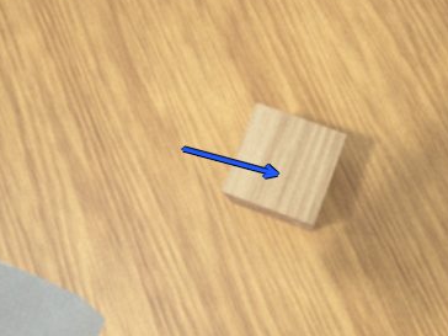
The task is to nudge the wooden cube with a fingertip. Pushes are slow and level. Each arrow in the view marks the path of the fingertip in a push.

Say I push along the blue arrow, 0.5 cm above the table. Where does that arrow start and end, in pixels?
From [184, 149] to [276, 173]

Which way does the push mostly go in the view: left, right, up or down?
right

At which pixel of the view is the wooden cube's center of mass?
[285, 171]

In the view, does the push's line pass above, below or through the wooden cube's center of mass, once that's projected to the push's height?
Through it

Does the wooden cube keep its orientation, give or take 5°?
Yes.
